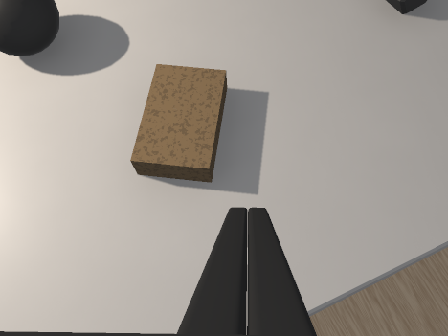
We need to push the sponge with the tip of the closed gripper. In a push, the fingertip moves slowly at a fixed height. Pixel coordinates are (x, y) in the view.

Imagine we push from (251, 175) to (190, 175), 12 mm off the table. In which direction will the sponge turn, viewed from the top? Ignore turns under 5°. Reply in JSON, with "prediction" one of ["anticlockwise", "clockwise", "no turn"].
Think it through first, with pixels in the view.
In the view, it goes mostly left.
The center of mass is at (183, 121).
The push's line passes below the center of mass.
Pushing left, below the center of mass, turns it clockwise.
Answer: {"prediction": "clockwise"}
